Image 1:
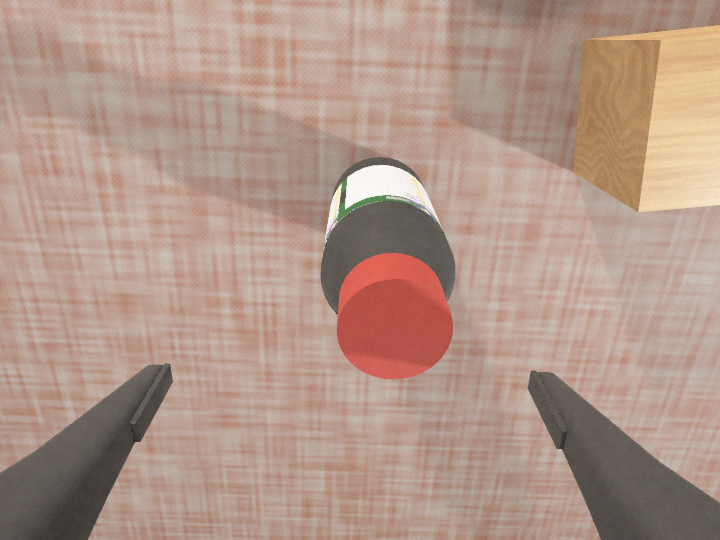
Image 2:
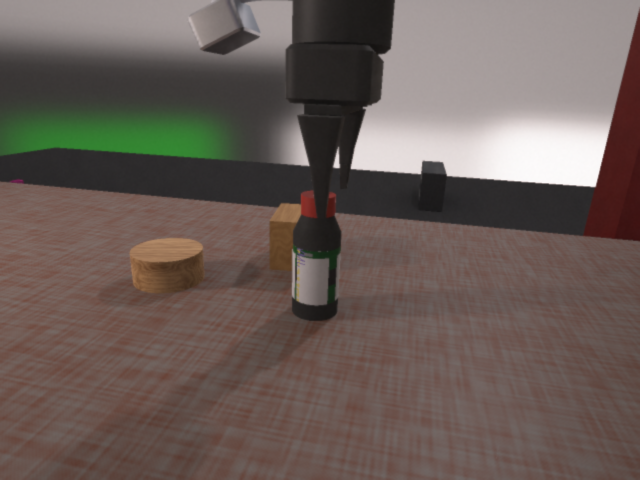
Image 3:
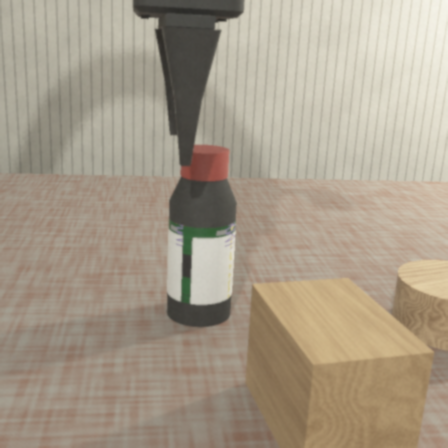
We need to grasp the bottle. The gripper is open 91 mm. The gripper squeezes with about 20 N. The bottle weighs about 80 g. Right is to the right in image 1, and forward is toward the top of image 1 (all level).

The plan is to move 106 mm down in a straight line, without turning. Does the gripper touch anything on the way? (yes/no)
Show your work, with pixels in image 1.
Path of the gripper's tip: (351, 375) to (354, 232)
Height above the table: 102 mm to -4 mm
After 66 mm, the body of the gripper hits the bottle at (340, 346).
Answer: yes
